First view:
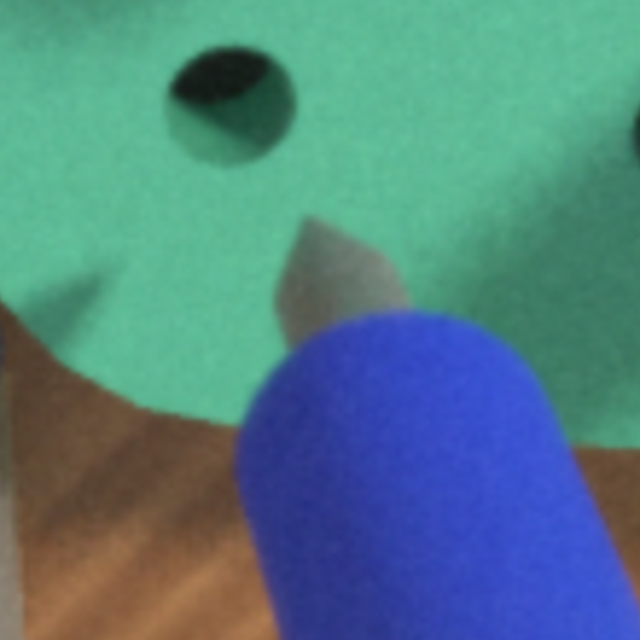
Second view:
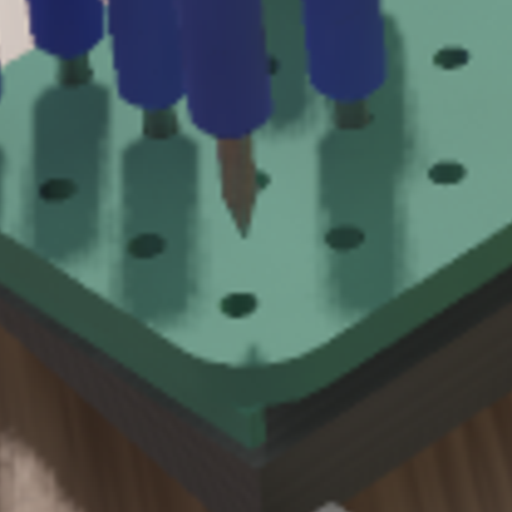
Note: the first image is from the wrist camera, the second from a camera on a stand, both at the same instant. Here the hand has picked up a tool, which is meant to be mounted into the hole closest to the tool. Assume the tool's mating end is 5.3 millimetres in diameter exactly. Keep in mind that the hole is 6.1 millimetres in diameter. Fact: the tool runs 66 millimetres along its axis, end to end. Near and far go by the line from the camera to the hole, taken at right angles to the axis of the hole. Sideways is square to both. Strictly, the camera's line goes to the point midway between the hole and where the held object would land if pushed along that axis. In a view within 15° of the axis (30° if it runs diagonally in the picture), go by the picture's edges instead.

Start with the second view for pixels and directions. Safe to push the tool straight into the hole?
Not yet. Move the tool 2.0 mm left and 0.9 mm towards the camera. Then push it straight in.
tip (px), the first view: (310, 222)
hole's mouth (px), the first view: (230, 106)
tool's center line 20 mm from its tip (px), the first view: (384, 427)
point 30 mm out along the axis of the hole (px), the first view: (322, 392)
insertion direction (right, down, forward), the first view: [0.05, -0.39, 0.92]
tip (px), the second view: (244, 236)
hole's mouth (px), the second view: (238, 304)
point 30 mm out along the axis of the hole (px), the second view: (219, 140)
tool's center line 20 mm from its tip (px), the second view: (232, 125)
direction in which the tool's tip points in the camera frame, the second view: [0.12, 0.75, 0.66]
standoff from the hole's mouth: 11.7 mm
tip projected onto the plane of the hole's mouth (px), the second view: (251, 299)
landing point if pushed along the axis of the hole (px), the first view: (275, 120)
